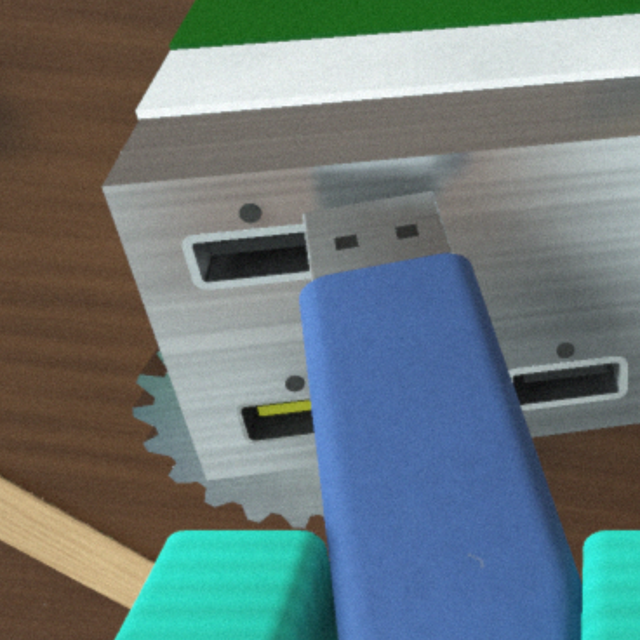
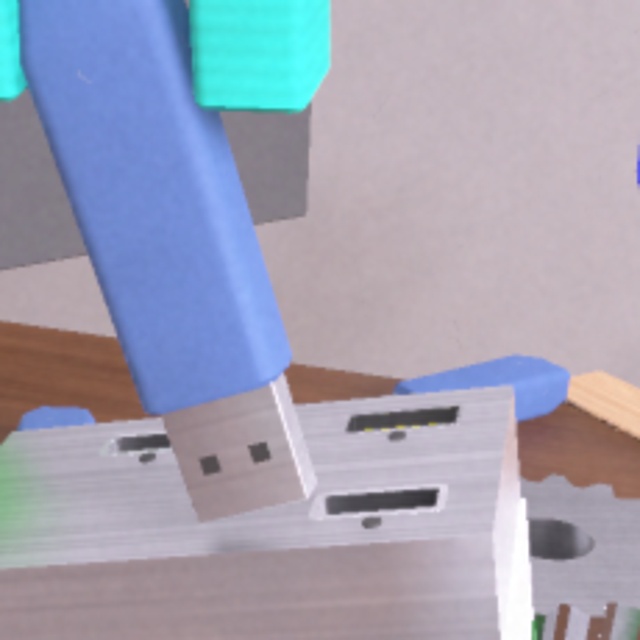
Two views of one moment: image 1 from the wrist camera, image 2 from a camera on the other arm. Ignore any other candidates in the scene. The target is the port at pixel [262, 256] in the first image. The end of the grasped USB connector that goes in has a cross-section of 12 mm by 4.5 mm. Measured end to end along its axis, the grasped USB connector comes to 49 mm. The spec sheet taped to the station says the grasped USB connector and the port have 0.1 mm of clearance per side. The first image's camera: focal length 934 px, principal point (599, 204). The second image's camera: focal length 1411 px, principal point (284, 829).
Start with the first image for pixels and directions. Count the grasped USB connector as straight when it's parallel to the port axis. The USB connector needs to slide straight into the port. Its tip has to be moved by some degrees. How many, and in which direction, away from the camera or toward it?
2 degrees, away from the camera.
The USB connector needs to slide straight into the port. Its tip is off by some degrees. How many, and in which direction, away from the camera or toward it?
2 degrees, toward the camera.
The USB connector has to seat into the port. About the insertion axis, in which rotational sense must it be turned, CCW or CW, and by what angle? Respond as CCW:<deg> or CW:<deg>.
CCW:2
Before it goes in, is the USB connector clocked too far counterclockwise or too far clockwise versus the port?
clockwise
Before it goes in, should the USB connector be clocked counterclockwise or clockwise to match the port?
counterclockwise
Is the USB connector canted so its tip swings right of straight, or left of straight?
Left
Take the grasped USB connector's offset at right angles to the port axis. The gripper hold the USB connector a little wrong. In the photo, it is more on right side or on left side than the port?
Right side
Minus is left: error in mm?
9.4 mm
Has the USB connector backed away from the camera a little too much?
No
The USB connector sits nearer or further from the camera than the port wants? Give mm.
Nearer, 7.9 mm.
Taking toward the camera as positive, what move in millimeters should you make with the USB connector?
-7.9 mm
